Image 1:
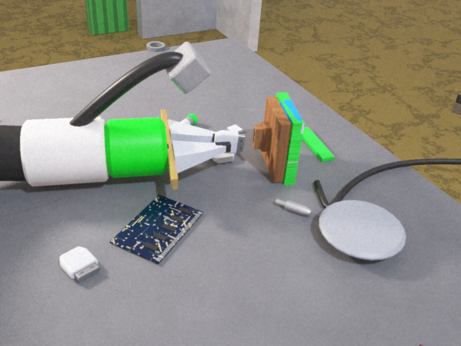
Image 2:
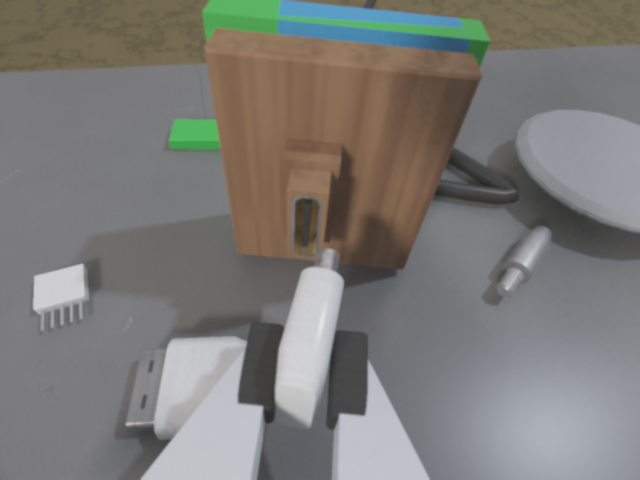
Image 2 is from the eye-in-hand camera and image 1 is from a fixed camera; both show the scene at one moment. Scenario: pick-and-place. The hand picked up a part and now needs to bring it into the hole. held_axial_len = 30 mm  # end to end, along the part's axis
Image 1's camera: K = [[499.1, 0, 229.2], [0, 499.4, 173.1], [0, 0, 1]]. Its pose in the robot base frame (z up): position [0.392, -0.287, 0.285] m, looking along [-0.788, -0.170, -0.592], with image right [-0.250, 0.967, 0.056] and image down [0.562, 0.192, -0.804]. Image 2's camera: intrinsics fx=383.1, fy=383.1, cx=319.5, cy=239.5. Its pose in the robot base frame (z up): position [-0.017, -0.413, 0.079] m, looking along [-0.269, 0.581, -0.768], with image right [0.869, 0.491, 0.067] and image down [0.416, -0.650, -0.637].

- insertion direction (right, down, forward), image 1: [0.98, -0.07, 0.18]

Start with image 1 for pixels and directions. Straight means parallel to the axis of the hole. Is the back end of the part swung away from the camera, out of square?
Yes
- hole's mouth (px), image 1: (253, 137)
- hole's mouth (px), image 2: (305, 229)
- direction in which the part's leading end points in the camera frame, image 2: [0.19, -0.70, 0.68]
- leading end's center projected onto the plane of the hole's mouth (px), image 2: (328, 238)
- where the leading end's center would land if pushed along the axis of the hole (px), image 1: (254, 142)
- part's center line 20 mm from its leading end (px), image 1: (224, 141)
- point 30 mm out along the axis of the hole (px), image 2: (290, 343)
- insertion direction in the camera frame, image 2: [0.07, -0.76, 0.64]
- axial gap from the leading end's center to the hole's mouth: 11.7 mm
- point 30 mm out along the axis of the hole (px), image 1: (225, 138)

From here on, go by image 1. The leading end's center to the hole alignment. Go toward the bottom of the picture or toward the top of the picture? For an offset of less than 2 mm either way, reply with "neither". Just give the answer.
up

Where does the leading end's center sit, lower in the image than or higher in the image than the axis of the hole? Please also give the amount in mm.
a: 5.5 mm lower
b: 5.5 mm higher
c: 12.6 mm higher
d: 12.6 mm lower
a

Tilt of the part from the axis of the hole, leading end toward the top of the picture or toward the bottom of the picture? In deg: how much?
7 degrees down
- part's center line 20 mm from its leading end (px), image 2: (306, 355)
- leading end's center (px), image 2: (325, 277)

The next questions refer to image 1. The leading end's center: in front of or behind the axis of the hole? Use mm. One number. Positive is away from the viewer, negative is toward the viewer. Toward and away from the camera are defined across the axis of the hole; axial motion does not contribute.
-3.3
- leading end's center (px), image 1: (243, 143)

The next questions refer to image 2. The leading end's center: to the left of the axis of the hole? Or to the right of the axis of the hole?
right

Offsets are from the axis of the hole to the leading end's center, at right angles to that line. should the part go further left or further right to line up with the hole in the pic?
further left
